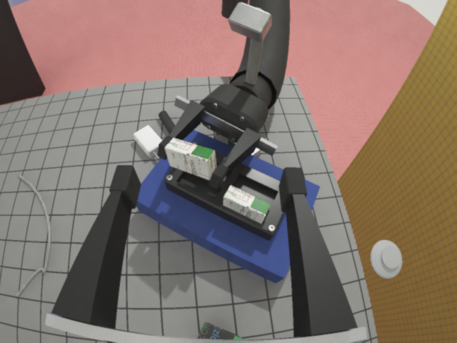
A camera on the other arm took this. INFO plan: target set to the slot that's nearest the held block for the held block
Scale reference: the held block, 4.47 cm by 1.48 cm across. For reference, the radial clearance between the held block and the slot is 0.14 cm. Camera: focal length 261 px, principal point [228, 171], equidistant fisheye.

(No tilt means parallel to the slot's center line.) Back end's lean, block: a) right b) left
b

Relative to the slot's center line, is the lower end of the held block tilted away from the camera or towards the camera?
towards

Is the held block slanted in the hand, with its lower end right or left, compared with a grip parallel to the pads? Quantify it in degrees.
17° right

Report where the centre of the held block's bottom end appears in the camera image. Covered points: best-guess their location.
[193, 167]

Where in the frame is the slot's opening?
[198, 184]

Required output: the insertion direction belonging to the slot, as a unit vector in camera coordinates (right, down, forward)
[-0.06, 0.54, 0.84]

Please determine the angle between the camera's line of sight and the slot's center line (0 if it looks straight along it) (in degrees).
30

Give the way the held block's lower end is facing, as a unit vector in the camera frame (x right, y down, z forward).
[0.05, 0.66, 0.75]

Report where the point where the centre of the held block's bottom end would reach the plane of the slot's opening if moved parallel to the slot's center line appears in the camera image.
[195, 185]

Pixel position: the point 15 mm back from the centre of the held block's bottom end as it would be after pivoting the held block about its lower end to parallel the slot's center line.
[192, 158]
